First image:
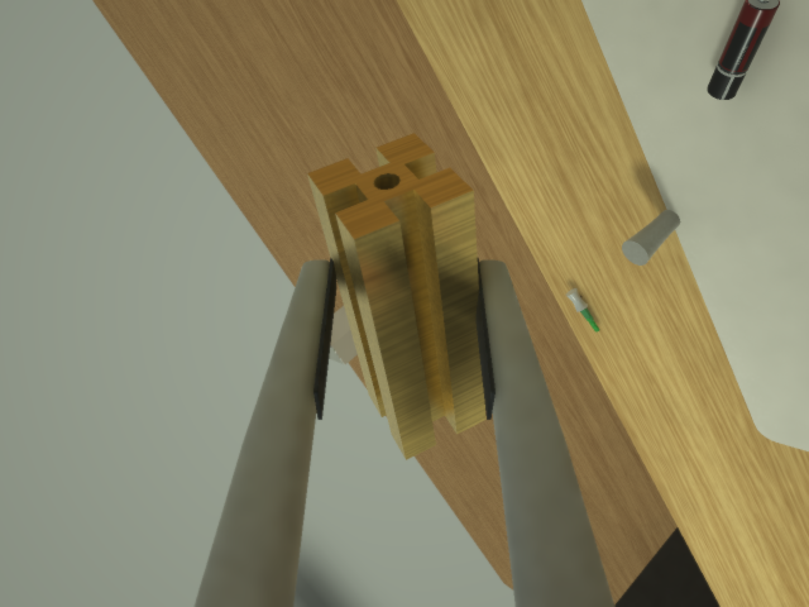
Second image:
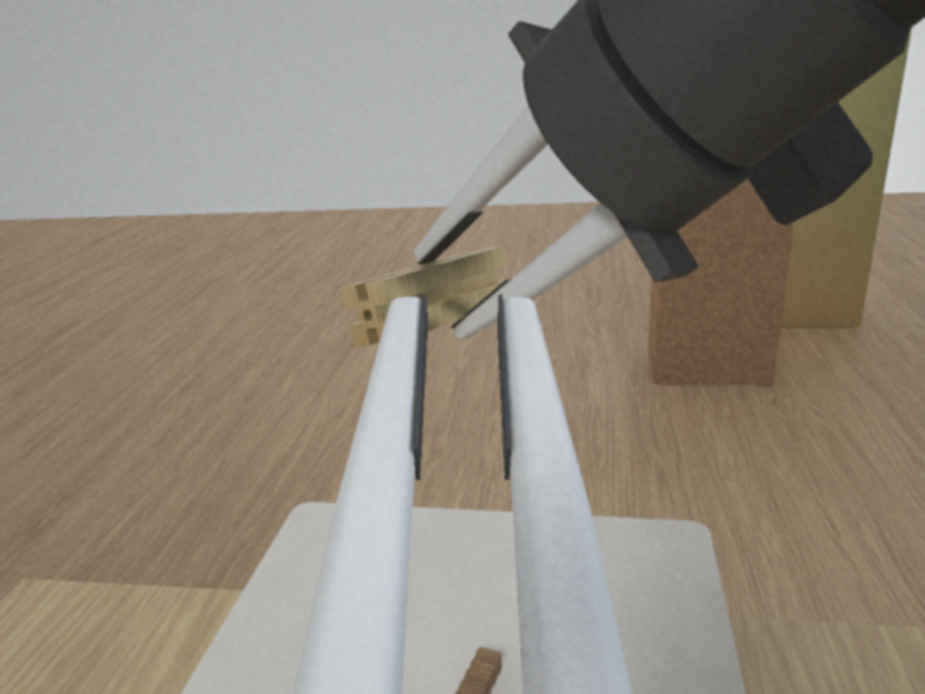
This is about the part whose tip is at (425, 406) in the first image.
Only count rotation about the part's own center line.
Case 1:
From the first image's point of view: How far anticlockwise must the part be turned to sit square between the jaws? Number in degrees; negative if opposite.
-26
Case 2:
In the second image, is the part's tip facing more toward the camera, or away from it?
toward
